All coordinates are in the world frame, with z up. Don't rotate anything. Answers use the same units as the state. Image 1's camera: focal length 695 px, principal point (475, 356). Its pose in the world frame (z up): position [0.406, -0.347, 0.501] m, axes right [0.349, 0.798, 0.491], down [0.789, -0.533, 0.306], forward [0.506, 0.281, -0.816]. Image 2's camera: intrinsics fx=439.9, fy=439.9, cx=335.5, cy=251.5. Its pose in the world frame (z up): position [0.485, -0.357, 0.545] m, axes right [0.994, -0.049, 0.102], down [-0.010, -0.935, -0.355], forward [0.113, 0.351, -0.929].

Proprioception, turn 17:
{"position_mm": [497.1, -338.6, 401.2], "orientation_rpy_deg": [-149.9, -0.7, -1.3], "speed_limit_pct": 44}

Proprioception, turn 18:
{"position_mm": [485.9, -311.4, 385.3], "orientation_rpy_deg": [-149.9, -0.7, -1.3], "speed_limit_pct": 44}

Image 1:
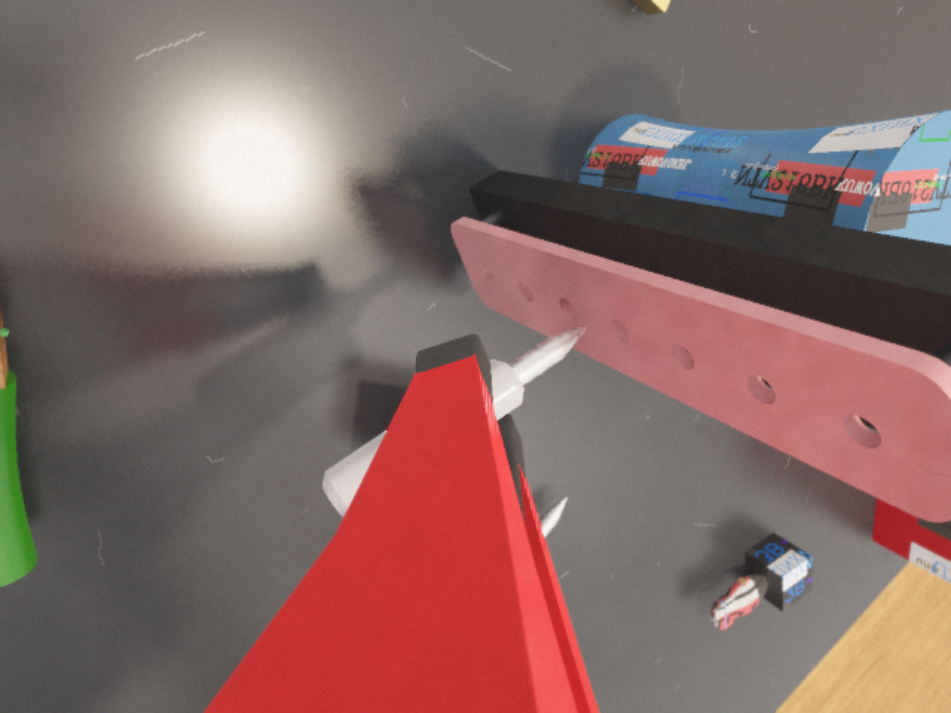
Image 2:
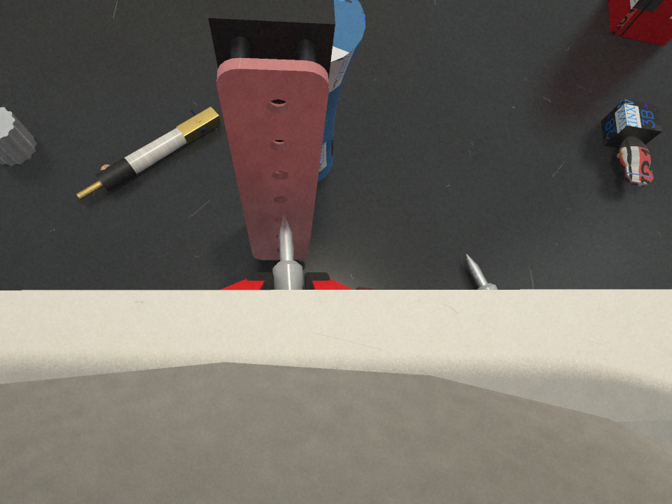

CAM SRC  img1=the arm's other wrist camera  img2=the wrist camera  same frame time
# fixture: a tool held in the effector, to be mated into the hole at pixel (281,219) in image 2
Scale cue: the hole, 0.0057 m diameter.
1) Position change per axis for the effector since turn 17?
[-11.2, 27.2, -15.9]
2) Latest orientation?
[-149.9, -0.7, -1.3]
